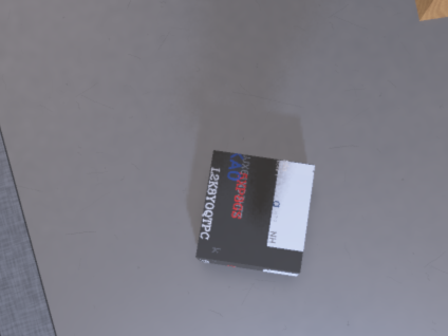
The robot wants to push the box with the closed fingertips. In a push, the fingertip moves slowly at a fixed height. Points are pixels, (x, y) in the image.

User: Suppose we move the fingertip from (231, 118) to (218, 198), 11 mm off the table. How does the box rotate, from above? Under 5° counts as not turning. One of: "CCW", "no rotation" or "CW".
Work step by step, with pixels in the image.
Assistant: In the image, it goes mostly down.
The center of mass is at (256, 214).
The push's line passes left of the center of mass.
Pushing down, left of the center of mass, turns it counterclockwise.
Answer: CCW
